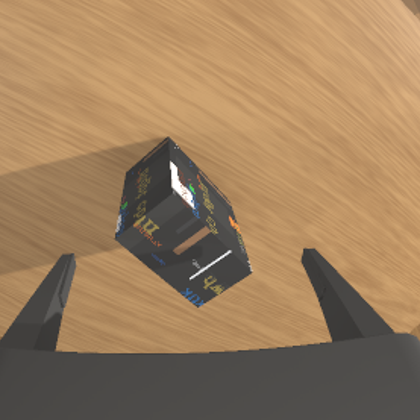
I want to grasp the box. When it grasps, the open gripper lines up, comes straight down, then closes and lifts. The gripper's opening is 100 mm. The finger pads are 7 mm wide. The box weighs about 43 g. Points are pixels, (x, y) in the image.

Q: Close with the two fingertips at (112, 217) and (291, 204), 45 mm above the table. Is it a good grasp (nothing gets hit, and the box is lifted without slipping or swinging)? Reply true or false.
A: true
